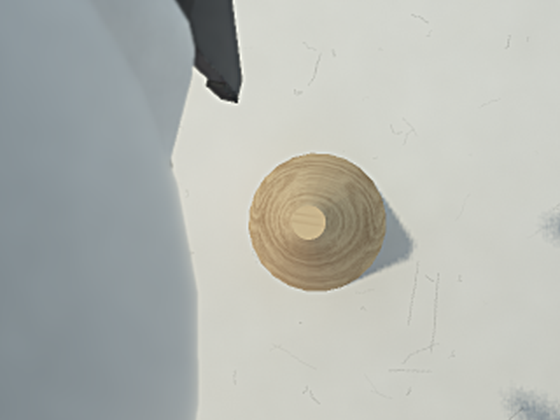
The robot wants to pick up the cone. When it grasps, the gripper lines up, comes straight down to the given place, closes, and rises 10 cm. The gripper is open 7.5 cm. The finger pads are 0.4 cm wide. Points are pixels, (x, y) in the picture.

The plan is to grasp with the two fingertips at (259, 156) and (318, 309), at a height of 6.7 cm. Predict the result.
It slips out as the fingers close.
